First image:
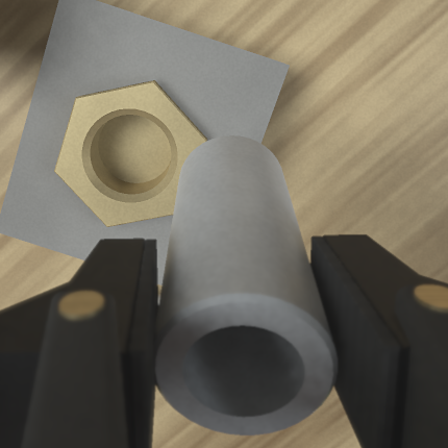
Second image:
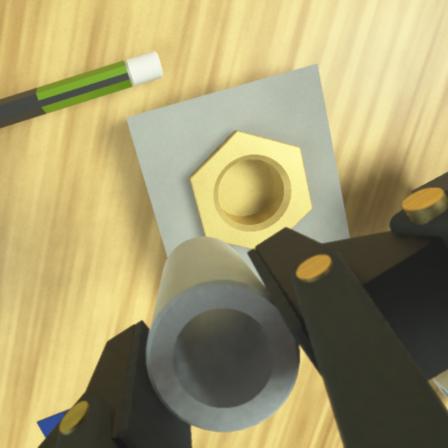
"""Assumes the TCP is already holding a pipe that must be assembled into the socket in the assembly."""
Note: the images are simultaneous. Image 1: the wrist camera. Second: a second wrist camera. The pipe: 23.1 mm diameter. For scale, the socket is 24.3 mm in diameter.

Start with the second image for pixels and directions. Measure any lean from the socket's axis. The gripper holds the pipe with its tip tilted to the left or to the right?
The tip is tilted to the right.

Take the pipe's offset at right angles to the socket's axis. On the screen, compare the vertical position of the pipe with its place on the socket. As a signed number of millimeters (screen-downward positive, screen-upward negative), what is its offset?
+16 mm

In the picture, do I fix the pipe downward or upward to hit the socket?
Fix it upward in the picture.

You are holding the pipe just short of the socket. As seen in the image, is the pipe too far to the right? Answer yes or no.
No

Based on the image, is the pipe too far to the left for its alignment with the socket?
Yes

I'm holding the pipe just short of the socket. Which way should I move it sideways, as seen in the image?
Right.

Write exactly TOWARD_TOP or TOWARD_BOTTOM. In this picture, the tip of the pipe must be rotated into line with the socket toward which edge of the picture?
TOWARD_TOP

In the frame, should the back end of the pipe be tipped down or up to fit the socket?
down

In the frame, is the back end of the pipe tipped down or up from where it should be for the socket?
up
